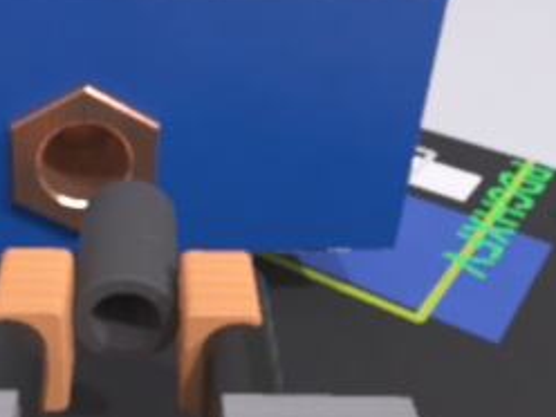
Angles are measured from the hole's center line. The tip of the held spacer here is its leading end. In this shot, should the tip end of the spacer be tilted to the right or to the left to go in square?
It should be tilted to the left.
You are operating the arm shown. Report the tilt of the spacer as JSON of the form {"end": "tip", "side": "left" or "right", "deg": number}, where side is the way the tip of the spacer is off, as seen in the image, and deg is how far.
{"end": "tip", "side": "right", "deg": 6}
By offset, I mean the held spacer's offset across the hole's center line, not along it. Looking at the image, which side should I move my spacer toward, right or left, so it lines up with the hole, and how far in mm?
Left, 6.7 mm
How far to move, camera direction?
5.2 mm toward the camera.
